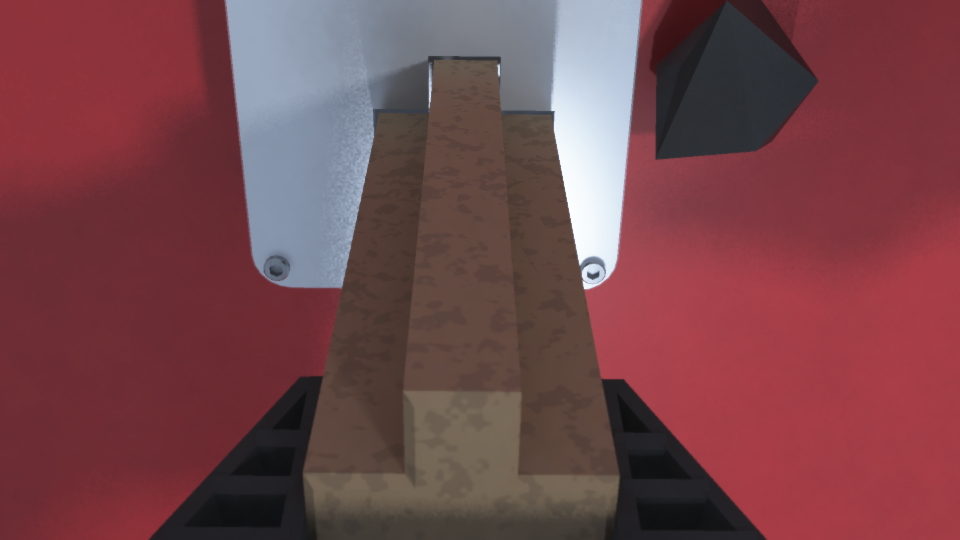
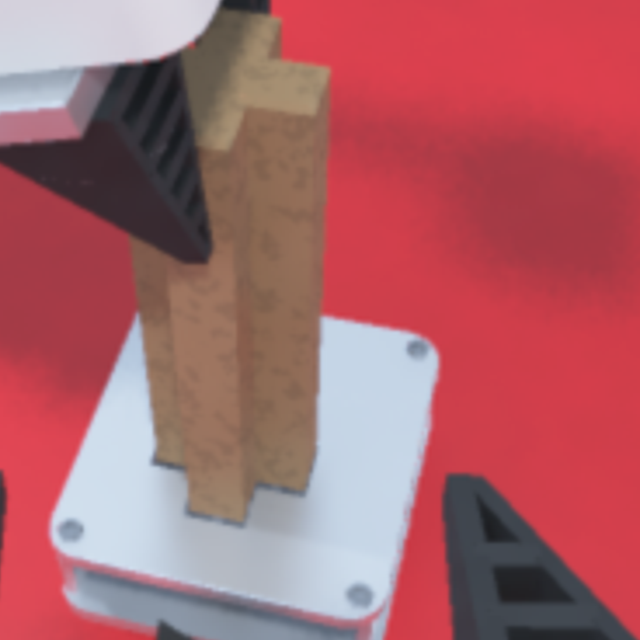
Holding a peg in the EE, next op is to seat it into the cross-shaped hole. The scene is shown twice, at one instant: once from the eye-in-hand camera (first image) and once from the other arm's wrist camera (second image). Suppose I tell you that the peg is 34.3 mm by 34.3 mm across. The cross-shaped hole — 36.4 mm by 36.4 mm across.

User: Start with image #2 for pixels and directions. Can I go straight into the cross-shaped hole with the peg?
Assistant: Yes. It's lined up and straight, so slide it straight in.
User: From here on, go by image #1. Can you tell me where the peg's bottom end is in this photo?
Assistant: (464, 140)
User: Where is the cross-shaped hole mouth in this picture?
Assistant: (463, 143)
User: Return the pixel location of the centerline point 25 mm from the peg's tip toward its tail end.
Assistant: (464, 192)
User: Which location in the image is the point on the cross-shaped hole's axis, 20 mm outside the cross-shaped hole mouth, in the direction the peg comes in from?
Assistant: (463, 184)
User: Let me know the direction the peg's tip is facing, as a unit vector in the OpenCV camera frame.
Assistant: [0.00, -0.49, 0.87]
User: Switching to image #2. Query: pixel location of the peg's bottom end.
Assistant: (237, 456)
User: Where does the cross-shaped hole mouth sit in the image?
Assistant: (234, 455)
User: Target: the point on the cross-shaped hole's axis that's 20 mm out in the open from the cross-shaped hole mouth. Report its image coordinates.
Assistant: (232, 402)
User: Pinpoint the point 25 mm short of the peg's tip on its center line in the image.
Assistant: (234, 389)
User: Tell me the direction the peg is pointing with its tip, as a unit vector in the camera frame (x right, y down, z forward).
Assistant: [0.02, 0.64, 0.77]
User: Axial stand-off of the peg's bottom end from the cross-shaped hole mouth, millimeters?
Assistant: 0 mm
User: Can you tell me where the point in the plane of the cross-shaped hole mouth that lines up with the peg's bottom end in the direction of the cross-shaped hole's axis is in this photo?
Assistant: (237, 457)
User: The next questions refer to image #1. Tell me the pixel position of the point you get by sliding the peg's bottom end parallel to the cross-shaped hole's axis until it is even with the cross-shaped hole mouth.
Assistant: (464, 139)
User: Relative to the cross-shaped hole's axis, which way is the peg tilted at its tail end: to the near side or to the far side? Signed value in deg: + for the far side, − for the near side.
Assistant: 0.0
